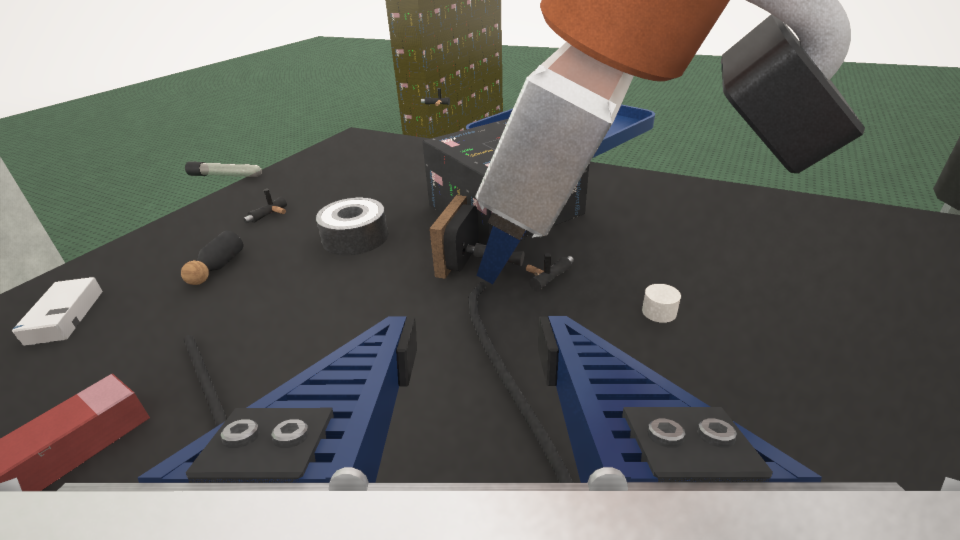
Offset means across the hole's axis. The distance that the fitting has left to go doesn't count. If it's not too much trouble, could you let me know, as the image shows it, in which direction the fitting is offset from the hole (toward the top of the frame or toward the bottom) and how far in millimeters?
Toward the top of the frame, 2.4 mm

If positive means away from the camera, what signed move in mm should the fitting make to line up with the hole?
-3.1 mm

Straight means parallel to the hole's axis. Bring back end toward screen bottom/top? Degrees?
Toward screen top, 3°
